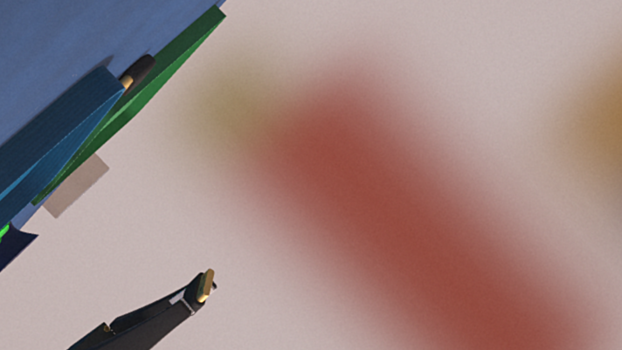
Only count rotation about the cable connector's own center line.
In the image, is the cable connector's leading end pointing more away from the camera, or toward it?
toward

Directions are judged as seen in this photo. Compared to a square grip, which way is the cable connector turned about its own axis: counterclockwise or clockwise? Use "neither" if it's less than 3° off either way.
counterclockwise

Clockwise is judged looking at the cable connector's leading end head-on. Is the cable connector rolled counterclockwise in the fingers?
yes

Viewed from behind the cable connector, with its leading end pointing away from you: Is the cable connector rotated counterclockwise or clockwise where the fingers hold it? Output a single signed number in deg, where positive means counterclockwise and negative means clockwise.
-22
